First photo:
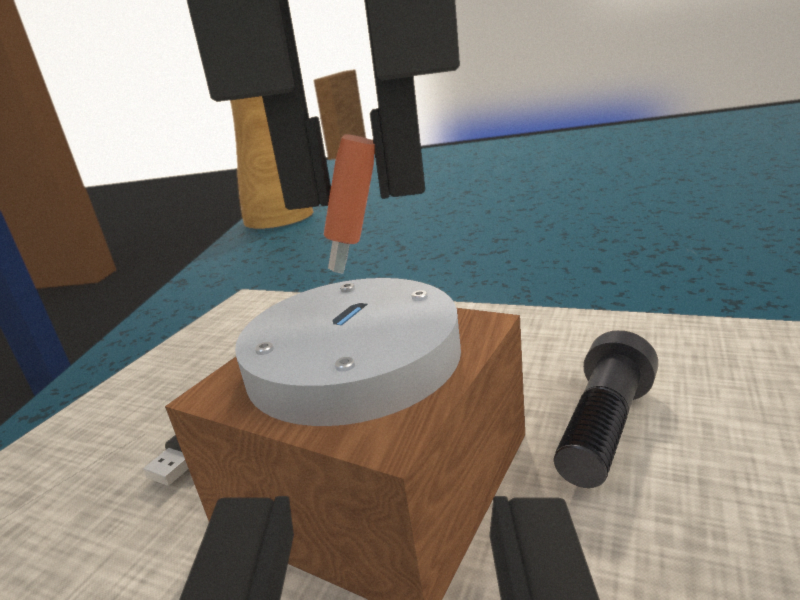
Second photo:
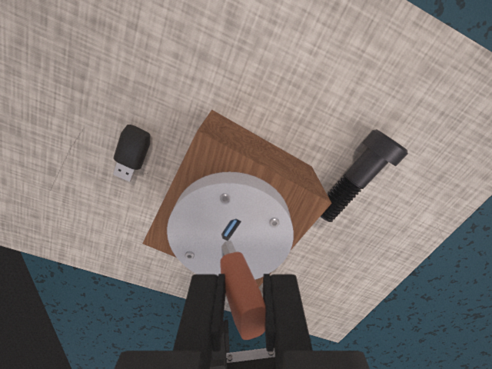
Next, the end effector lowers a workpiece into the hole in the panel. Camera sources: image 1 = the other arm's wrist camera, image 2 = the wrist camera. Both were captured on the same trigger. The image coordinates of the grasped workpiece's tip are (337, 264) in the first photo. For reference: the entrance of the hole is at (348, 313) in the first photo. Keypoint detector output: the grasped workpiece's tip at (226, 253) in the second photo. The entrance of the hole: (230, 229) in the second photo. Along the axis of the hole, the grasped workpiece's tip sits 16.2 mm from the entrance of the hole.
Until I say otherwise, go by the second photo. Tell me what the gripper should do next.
Swing the workpiece's rear end 18.7 degrees left and 5.7 degrees farther from the camera, pivoting on its tip. Twist it 29.9 degrees clockwise, as seen from its rear end. Shift the workpiece 0.8 mm closer to the camera. Then push it straight in.
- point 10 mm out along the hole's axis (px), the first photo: (342, 283)
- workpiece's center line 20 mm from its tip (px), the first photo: (349, 196)
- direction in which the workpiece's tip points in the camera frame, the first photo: [-0.20, 0.91, 0.36]
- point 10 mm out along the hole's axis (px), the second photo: (228, 242)
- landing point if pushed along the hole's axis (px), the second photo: (229, 230)
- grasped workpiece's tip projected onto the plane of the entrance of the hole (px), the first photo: (347, 314)
